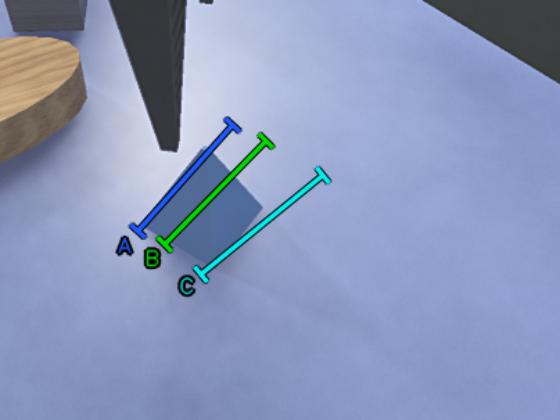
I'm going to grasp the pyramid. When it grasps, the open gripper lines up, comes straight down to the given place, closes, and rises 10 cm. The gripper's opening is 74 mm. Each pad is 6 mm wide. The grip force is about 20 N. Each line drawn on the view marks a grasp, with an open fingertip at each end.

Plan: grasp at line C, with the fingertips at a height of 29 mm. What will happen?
The fingers miss it, and close on air.
